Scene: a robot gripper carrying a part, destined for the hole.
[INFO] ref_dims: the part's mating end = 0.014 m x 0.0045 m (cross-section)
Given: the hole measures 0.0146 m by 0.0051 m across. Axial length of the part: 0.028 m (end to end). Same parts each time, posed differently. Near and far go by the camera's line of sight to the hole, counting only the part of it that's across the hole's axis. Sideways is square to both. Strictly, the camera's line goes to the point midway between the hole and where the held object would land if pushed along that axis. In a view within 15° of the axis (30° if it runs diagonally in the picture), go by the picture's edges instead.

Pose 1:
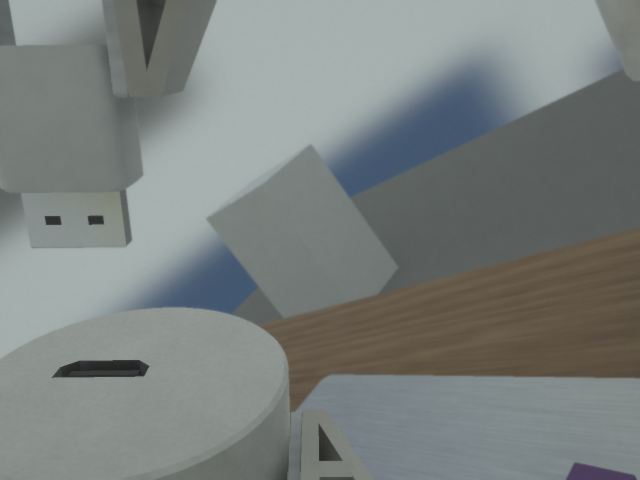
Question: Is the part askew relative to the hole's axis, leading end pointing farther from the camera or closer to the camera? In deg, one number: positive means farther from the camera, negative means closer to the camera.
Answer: 0.0
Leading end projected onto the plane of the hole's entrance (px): [103, 368]
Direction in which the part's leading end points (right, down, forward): [0.01, 0.95, 0.31]

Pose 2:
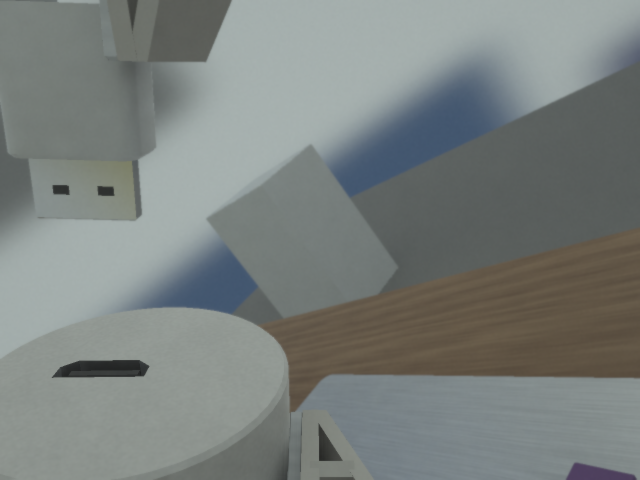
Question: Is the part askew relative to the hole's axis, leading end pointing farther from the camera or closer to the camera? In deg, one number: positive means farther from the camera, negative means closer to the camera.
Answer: 1.1
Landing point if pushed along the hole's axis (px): [115, 374]
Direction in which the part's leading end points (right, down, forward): [-0.03, 0.95, 0.32]
